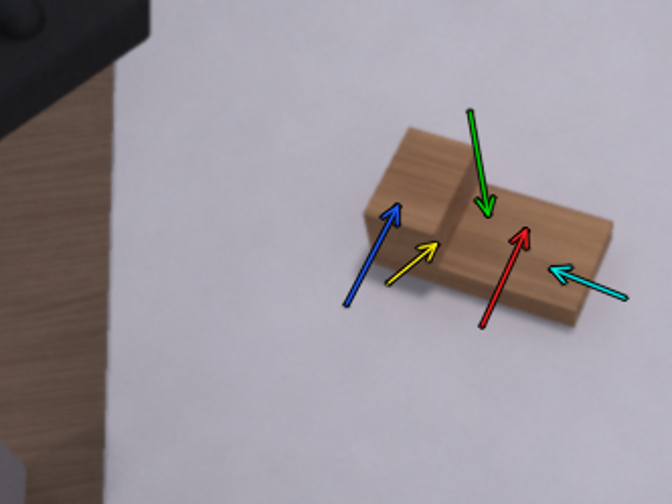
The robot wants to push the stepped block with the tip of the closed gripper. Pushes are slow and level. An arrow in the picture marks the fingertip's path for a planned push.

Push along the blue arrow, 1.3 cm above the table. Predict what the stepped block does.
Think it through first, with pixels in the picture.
The push goes from (346, 304) to (397, 206).
In the picture, it goes mostly up.
The center of mass is at (466, 225).
The push's line passes left of the center of mass.
Pushing up, left of the center of mass, turns it clockwise.
Answer: It slides, and turns clockwise by about 40° (seen from above).
